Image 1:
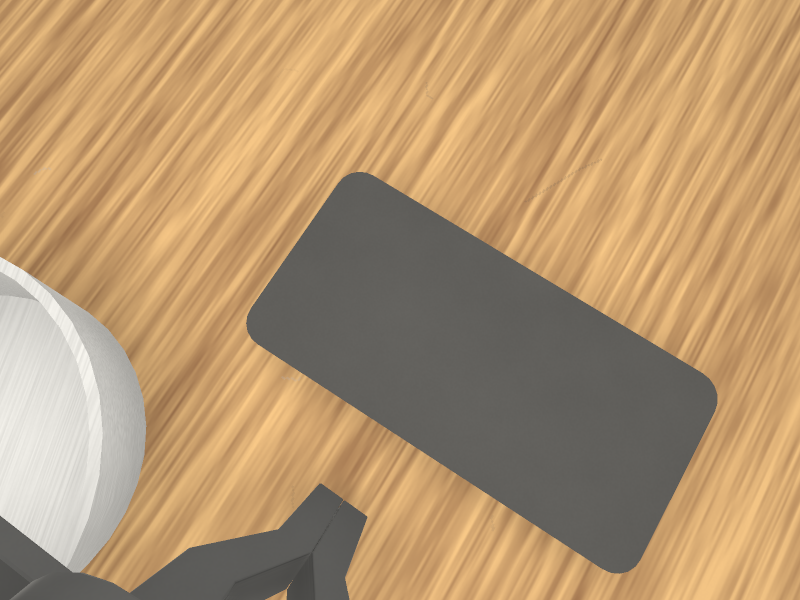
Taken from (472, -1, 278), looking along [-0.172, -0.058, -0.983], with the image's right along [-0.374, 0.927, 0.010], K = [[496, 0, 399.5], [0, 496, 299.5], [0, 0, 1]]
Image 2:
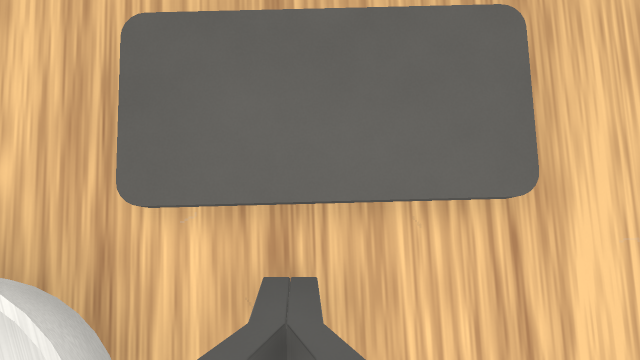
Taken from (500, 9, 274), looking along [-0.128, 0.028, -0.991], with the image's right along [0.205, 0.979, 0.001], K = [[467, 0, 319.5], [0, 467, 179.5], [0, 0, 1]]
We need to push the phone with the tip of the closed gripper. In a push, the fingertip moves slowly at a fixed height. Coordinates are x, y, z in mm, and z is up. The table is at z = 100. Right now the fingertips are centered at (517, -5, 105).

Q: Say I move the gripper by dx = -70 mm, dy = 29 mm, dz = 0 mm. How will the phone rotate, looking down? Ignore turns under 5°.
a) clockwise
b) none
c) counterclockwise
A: b
